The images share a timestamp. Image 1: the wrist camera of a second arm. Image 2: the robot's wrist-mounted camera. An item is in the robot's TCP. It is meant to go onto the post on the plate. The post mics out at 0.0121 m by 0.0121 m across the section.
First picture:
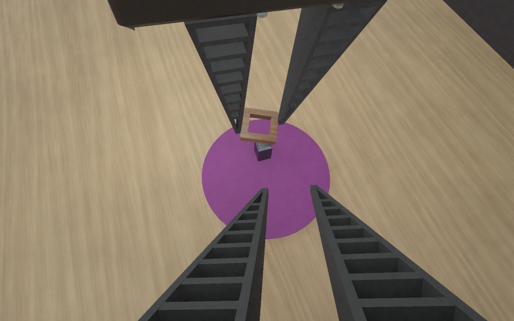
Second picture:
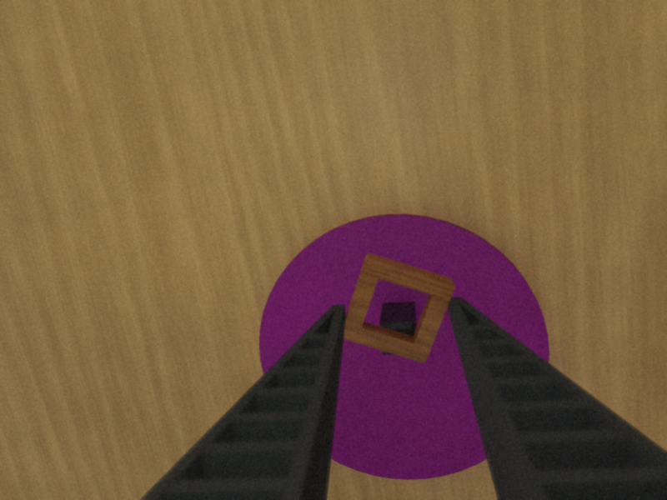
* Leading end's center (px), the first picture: [259, 127]
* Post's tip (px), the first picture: [263, 142]
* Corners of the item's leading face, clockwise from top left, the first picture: [243, 110], [277, 115], [275, 145], [239, 140]
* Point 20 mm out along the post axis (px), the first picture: [264, 129]
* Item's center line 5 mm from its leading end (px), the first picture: [259, 124]
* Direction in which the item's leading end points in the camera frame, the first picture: [-0.09, 0.41, 0.91]
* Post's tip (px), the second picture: [398, 340]
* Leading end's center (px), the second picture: [396, 305]
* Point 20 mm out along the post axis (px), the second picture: [395, 368]
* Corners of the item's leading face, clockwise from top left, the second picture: [366, 251], [453, 278], [423, 355], [340, 330]
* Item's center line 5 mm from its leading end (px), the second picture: [396, 311]
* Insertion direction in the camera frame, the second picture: [0.15, -0.26, 0.95]
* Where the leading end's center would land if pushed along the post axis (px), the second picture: [396, 302]
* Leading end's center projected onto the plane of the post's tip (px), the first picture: [259, 129]

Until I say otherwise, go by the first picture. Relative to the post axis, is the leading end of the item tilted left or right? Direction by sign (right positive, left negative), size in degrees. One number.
-4

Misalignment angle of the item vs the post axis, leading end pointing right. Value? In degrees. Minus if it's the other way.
-4

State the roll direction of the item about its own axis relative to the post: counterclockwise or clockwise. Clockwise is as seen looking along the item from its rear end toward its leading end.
Clockwise

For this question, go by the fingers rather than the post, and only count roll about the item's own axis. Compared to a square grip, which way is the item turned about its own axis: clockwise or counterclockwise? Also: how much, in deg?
Clockwise, 22°

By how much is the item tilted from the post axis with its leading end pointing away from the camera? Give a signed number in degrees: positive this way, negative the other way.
1

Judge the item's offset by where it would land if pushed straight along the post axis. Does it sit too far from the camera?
Yes.

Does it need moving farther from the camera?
No.

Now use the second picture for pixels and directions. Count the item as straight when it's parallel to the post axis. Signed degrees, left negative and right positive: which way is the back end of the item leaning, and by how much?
+4°
